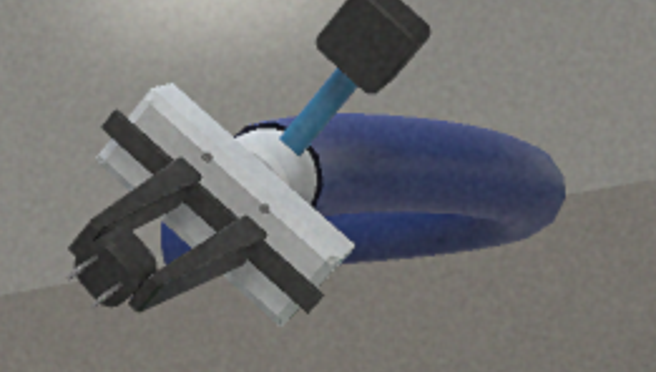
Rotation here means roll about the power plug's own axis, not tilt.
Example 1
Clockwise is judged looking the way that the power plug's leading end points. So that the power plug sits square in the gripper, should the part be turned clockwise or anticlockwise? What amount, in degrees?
Clockwise, 8°
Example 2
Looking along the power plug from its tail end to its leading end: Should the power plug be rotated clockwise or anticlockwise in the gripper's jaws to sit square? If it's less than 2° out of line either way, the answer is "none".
Clockwise
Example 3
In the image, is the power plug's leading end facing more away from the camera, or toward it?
Toward
